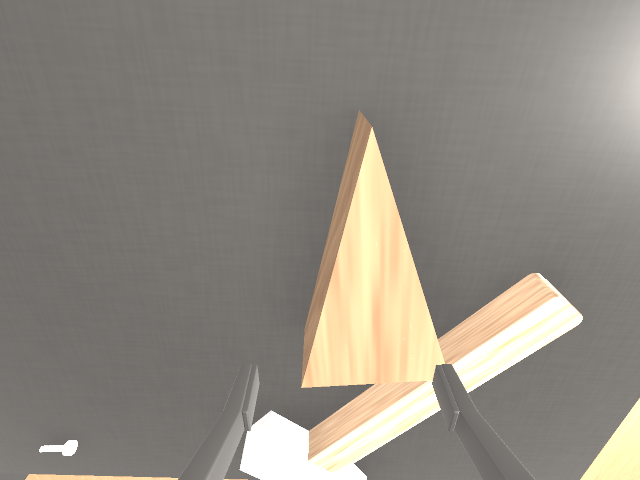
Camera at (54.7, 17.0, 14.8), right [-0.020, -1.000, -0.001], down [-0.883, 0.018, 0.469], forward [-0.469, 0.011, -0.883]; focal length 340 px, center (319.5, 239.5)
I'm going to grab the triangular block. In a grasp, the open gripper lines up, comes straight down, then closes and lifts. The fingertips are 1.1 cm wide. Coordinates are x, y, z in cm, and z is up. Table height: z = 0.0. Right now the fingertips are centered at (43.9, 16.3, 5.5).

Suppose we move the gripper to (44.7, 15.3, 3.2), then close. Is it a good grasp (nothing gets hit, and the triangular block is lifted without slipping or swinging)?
Yes

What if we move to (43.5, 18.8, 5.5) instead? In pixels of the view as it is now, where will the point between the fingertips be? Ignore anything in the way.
(280, 382)

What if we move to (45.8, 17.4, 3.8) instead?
(315, 306)

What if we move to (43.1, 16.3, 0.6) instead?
(338, 307)

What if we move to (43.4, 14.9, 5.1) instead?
(378, 373)

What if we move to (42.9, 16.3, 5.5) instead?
(345, 392)

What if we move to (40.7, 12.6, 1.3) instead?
(406, 351)

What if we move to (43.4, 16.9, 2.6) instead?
(329, 331)
